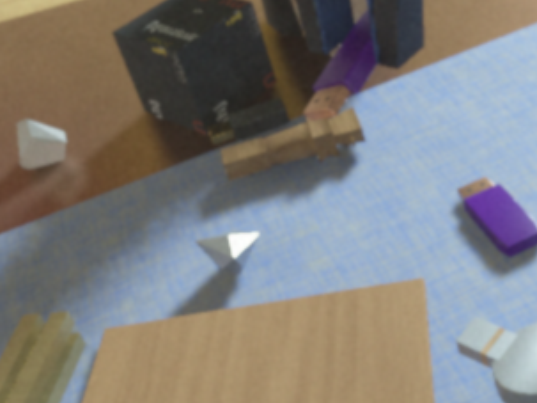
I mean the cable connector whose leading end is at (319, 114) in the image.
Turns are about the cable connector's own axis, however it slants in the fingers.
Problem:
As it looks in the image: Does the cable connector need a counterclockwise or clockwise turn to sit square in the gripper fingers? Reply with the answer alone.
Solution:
clockwise

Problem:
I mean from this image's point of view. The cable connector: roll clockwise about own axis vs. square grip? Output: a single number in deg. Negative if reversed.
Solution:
-27.4

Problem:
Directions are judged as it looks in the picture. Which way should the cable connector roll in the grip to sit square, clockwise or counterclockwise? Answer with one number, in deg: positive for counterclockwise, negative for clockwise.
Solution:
-27.4
